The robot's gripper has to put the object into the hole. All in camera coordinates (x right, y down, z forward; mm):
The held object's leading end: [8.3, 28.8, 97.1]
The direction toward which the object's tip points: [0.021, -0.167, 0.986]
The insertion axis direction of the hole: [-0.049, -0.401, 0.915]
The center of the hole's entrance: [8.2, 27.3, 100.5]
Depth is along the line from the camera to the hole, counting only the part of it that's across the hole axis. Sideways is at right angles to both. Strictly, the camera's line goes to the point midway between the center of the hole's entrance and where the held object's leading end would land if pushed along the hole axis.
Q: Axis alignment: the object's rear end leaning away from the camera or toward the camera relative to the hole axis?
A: Toward
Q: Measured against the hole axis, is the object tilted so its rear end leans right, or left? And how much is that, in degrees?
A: 1.3° left
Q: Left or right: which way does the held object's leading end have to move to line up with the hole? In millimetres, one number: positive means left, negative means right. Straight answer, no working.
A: 0
